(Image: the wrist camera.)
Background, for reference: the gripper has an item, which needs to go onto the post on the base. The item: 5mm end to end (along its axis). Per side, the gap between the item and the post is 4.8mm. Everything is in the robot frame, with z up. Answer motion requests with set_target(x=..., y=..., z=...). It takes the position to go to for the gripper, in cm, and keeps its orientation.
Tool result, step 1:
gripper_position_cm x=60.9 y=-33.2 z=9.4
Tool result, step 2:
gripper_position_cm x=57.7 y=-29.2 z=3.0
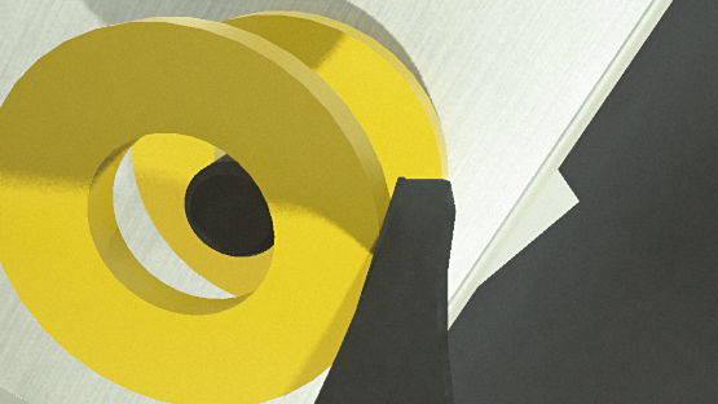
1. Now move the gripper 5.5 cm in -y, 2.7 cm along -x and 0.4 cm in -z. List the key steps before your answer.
Now at x=57.7 y=-29.2 z=3.0
Move by x=-2.7 y=-5.5 z=-0.4
x: 57.7 - 2.7 = 55.0
y: -29.2 - 5.5 = -34.7
z: 3.0 - 0.4 = 2.6
Answer: set_target(x=55.0, y=-34.7, z=2.6)
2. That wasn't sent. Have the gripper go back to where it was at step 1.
set_target(x=60.9, y=-33.2, z=9.4)
